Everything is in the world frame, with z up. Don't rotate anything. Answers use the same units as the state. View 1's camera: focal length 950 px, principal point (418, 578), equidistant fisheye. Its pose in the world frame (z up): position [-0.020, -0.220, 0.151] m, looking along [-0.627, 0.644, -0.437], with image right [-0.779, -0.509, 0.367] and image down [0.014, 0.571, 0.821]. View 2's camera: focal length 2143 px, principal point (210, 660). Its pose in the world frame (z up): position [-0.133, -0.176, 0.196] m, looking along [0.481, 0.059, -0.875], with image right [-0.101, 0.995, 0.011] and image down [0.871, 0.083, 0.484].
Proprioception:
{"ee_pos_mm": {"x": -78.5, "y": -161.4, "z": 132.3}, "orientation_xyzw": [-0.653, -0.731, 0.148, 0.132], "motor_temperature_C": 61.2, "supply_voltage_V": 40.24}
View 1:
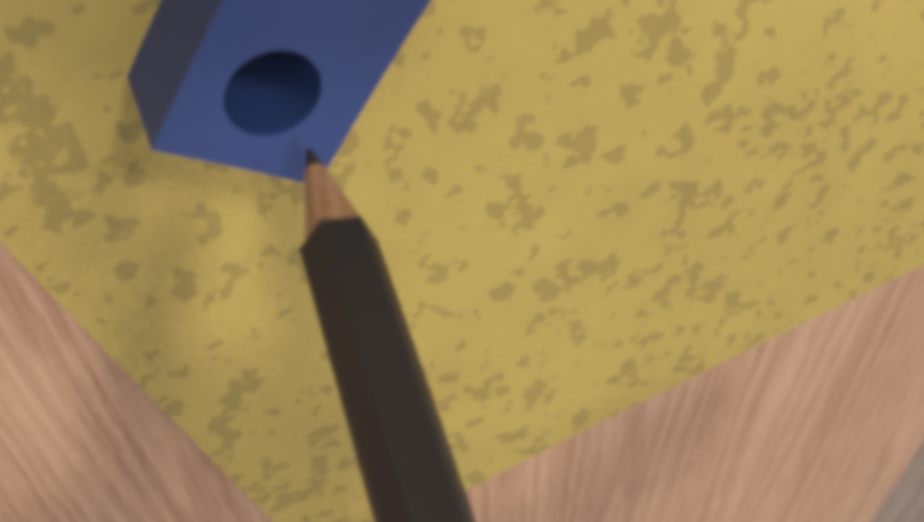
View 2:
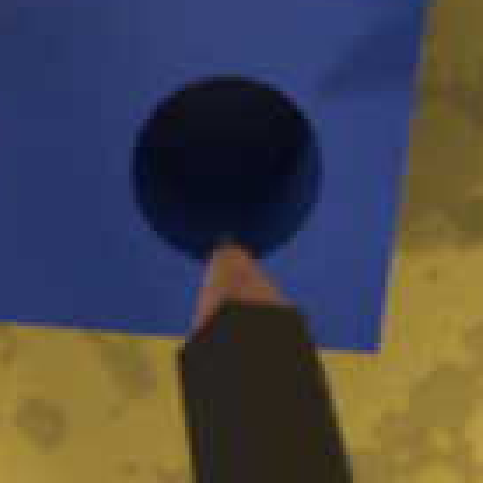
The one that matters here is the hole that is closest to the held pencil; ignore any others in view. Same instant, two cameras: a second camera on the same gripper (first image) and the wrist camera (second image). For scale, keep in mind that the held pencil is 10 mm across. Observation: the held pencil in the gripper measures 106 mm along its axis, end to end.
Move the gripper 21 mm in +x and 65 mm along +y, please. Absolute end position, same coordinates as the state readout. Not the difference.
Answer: {"x": -57.5, "y": -96.4, "z": 132.3}
